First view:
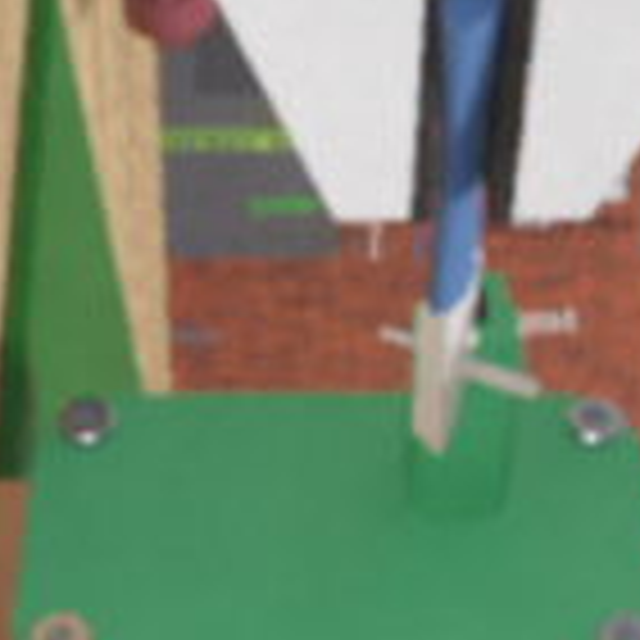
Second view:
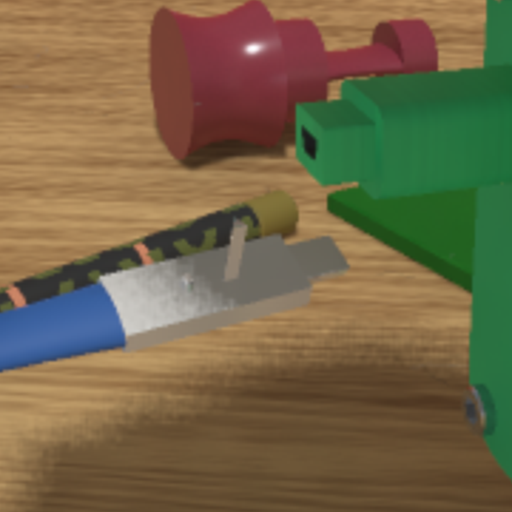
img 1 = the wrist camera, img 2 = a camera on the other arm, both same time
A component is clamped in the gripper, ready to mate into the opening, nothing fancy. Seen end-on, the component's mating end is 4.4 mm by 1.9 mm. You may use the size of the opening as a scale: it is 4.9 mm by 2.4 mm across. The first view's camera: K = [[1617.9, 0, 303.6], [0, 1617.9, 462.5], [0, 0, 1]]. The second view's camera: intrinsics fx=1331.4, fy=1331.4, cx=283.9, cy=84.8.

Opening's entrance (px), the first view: (473, 305)
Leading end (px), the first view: (437, 430)
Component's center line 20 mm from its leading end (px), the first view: (449, 294)
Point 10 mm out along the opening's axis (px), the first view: (482, 225)
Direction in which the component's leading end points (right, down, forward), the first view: [0.03, 0.49, 0.87]
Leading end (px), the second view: (338, 257)
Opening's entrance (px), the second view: (309, 144)
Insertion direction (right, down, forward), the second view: [0.95, -0.09, 0.29]
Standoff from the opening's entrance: 3 mm
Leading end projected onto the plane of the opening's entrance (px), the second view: (370, 253)
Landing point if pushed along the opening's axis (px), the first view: (435, 454)

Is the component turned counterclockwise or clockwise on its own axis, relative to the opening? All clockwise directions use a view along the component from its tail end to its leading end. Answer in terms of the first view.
Clockwise

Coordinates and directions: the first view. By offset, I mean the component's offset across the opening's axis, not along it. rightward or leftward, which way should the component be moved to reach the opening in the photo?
rightward

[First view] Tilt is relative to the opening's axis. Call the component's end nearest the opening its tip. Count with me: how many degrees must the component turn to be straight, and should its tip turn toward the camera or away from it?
10 degrees, toward the camera.

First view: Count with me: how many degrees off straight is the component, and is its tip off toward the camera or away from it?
10 degrees, away from the camera.

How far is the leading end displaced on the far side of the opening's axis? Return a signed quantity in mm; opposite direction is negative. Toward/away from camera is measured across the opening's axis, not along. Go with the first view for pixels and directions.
-18
